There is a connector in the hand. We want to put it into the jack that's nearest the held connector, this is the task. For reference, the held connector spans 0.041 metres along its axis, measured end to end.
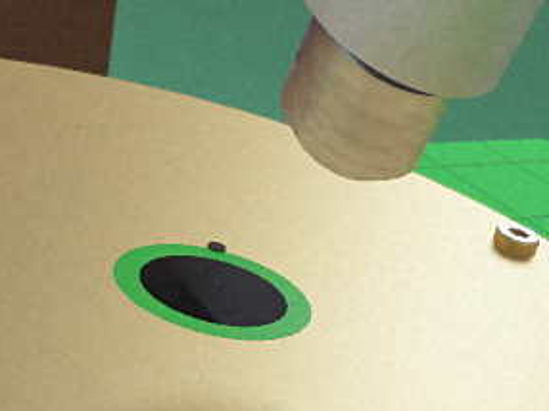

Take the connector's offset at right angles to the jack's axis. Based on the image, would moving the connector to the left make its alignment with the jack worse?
No
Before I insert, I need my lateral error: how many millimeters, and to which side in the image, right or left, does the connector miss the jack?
9.4 mm, right
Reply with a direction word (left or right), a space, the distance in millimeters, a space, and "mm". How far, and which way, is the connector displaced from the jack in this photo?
right 9.4 mm
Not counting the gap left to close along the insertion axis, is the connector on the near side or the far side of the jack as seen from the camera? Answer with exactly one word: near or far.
far
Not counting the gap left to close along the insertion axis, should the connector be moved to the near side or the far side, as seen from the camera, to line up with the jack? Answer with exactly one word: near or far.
near
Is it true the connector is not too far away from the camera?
No
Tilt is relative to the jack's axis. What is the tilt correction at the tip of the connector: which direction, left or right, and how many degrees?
Right, 10°
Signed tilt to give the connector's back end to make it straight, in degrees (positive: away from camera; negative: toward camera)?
+15°
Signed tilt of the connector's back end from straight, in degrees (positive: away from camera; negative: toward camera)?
-15°
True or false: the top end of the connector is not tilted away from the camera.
True
